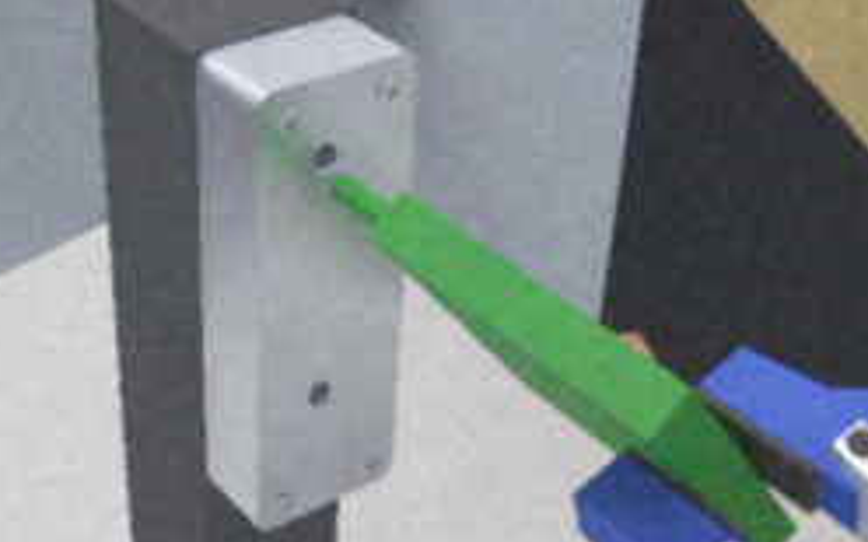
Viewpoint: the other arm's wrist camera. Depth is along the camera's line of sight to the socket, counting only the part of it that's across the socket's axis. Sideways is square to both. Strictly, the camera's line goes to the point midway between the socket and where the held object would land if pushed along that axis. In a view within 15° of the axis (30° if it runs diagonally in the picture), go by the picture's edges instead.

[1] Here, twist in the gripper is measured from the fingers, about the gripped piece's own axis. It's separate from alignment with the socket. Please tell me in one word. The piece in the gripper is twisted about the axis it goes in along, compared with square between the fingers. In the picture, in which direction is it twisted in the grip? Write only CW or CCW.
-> CCW

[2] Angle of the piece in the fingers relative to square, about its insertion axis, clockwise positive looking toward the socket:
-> -22°

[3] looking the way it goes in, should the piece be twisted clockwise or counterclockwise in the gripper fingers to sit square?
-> clockwise

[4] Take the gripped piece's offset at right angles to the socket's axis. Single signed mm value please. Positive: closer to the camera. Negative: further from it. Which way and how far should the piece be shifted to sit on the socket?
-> 7.8

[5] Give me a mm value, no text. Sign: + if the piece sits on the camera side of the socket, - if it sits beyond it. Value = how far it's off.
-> -7.8

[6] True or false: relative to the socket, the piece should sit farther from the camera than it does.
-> False

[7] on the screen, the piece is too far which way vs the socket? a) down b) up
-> b

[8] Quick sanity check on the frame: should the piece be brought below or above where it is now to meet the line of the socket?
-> Below

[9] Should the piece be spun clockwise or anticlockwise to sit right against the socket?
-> clockwise
